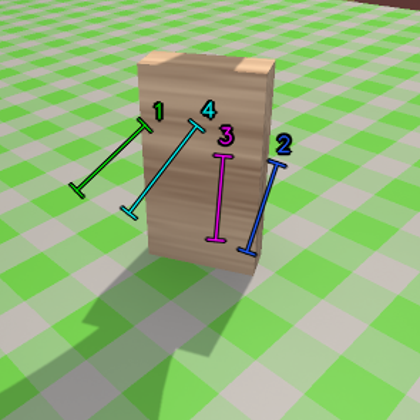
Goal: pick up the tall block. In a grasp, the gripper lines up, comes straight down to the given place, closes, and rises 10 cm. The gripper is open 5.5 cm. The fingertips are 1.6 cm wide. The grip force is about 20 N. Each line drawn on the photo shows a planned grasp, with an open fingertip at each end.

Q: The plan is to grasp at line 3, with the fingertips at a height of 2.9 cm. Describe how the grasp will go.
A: It's held firmly, and lifts cleanly.
